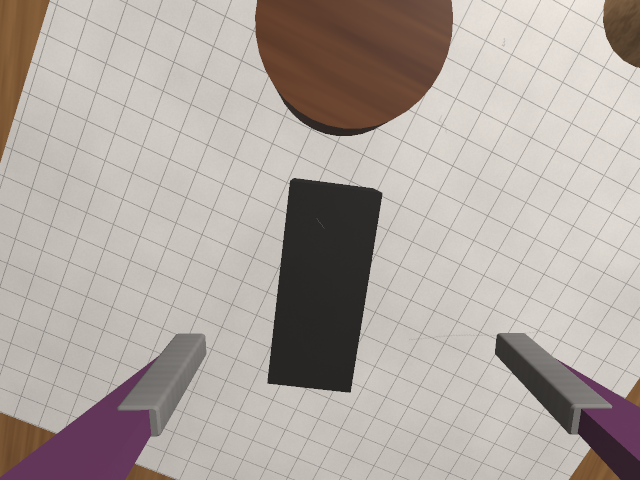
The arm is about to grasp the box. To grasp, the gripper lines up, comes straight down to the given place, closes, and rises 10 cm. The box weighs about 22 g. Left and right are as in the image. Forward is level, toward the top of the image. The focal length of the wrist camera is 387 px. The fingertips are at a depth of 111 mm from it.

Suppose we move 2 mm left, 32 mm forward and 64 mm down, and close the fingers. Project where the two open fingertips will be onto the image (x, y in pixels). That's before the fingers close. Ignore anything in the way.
(239, 206) and (431, 207)

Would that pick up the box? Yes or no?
Yes

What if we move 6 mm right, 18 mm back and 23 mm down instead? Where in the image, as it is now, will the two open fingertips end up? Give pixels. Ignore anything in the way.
(244, 360) and (478, 360)
